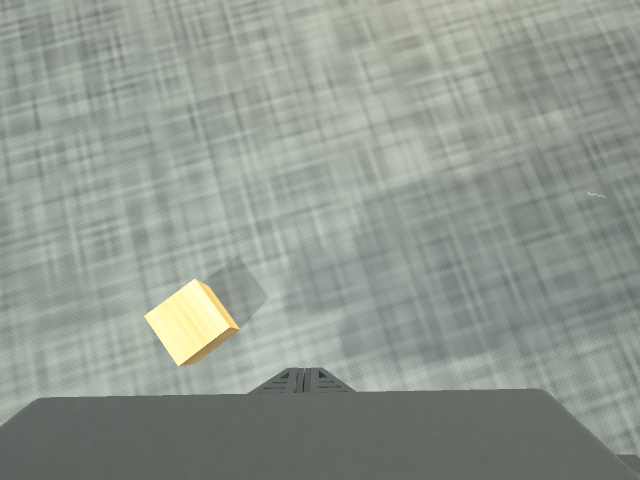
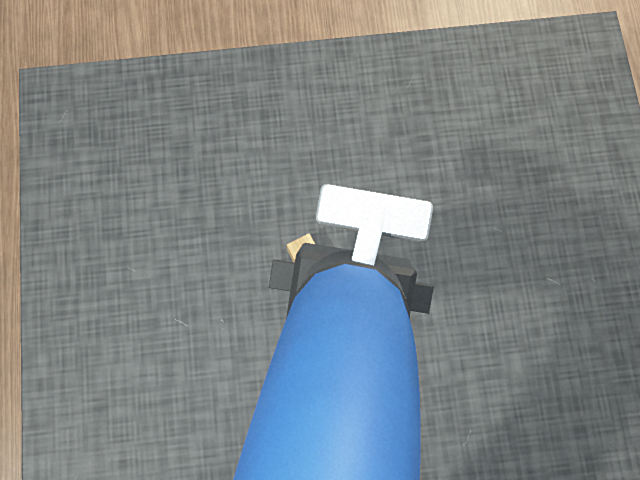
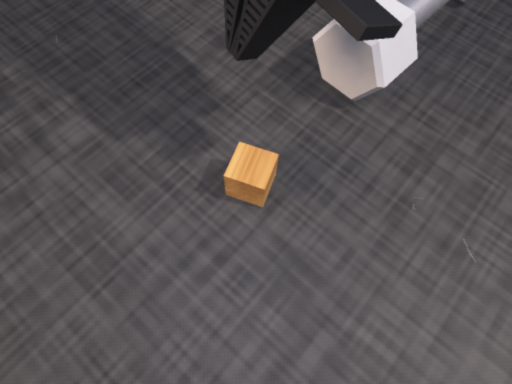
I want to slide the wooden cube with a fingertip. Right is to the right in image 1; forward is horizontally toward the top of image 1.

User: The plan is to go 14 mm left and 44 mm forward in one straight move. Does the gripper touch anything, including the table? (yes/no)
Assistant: no
